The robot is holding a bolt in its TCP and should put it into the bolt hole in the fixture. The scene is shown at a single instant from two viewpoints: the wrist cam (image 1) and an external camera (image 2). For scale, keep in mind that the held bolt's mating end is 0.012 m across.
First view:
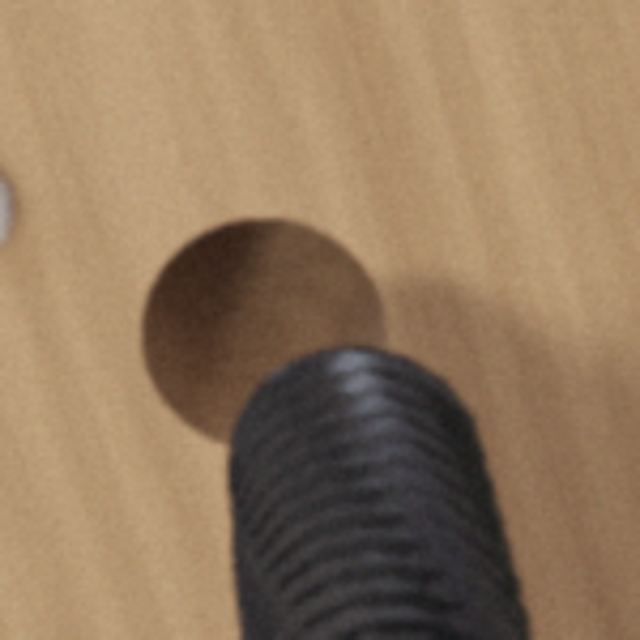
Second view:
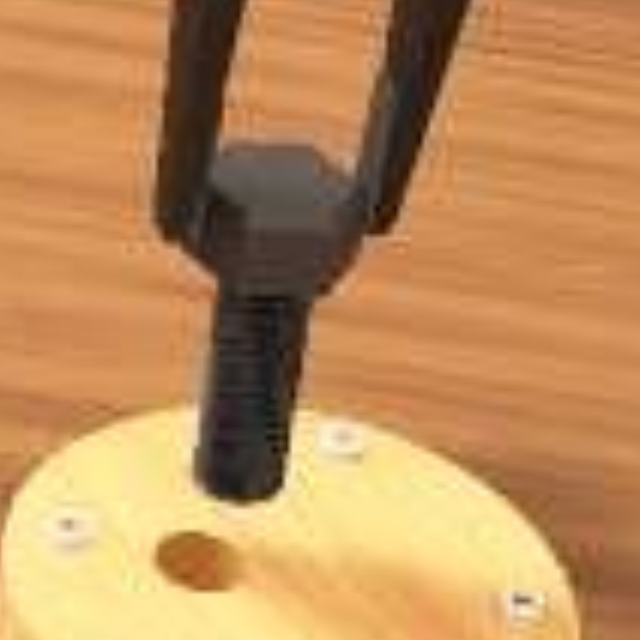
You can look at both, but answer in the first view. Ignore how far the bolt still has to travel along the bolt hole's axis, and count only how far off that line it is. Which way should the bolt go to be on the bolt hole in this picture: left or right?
left
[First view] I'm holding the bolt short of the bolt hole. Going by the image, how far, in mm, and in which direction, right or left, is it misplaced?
3 mm, right
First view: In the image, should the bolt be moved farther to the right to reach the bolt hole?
No
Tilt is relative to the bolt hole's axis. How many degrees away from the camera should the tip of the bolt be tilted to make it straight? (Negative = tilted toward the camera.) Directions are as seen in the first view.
-2°
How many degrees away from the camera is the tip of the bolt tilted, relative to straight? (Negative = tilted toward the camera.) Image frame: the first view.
2°
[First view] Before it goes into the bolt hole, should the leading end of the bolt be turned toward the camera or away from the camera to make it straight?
toward
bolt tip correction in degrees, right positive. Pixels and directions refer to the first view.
-2
